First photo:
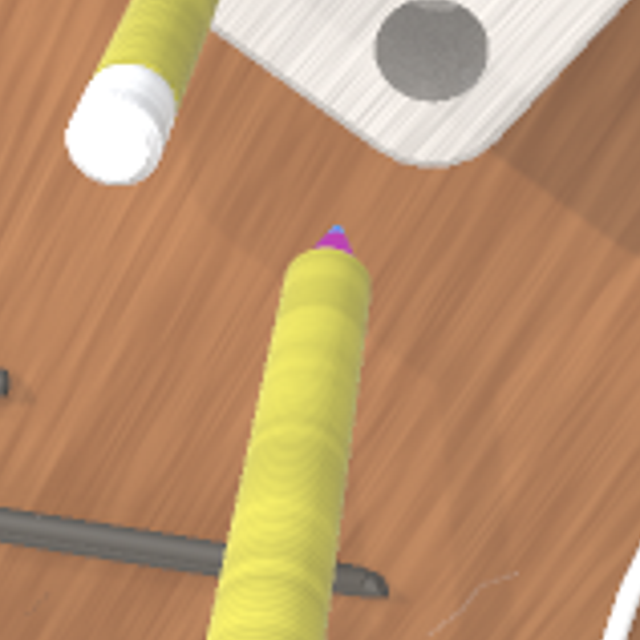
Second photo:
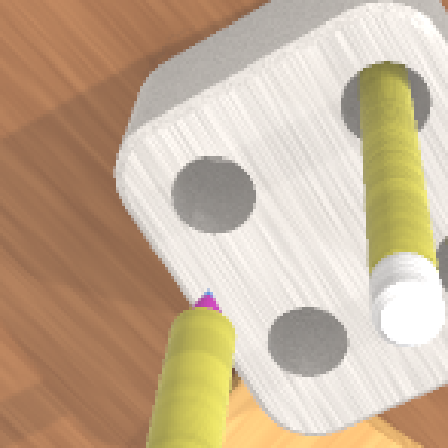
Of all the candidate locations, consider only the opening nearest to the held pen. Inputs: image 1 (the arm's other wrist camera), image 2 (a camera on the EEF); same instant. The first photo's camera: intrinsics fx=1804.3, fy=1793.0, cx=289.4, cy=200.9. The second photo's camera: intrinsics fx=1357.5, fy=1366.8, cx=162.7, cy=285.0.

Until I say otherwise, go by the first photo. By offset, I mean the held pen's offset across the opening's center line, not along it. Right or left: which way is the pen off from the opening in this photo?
It's off to the left.
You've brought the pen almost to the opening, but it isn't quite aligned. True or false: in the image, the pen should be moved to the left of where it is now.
False
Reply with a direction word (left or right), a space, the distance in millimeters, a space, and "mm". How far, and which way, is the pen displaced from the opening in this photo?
left 7.2 mm
